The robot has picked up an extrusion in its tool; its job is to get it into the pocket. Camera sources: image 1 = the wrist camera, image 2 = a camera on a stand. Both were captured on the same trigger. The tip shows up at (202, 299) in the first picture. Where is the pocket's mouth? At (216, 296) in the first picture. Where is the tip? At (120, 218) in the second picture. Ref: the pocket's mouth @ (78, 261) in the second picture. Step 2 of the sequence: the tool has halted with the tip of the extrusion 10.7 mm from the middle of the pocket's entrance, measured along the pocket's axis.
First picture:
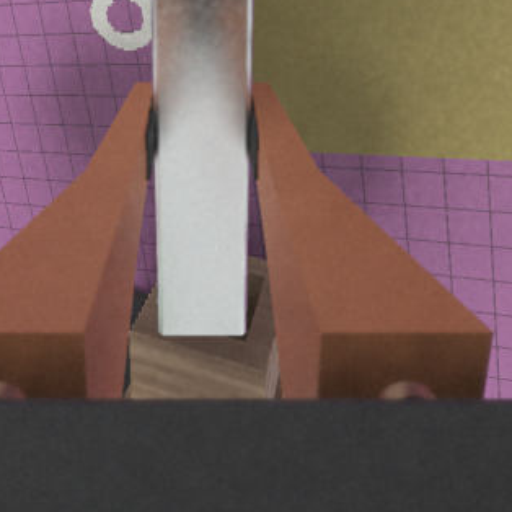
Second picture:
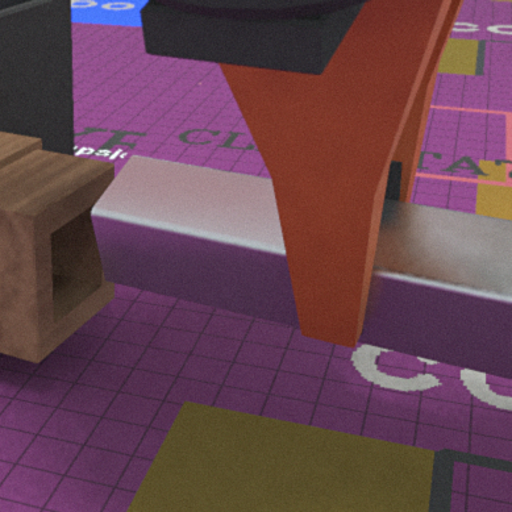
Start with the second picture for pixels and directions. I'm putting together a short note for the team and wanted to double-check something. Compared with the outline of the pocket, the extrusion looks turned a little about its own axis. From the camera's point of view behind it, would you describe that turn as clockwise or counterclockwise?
Counterclockwise

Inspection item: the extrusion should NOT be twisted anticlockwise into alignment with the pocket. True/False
True

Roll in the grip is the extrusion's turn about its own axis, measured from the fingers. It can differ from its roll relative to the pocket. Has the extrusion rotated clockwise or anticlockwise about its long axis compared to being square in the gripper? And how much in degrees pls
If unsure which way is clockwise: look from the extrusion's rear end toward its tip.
0°

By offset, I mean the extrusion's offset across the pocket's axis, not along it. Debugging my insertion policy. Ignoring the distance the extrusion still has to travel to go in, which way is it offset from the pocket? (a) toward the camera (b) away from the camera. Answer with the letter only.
a

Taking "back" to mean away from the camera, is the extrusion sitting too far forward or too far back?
too far forward
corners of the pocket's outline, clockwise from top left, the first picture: (191, 257), (265, 276), (245, 341), (163, 317)
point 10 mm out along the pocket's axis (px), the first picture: (216, 264)
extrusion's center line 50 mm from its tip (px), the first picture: (202, 111)
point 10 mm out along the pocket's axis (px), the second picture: (117, 270)
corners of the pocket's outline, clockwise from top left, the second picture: (50, 233), (101, 199), (102, 285), (53, 325)
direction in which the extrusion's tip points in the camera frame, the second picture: [-0.87, -0.23, 0.44]
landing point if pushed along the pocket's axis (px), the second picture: (76, 209)
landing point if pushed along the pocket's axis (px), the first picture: (202, 335)
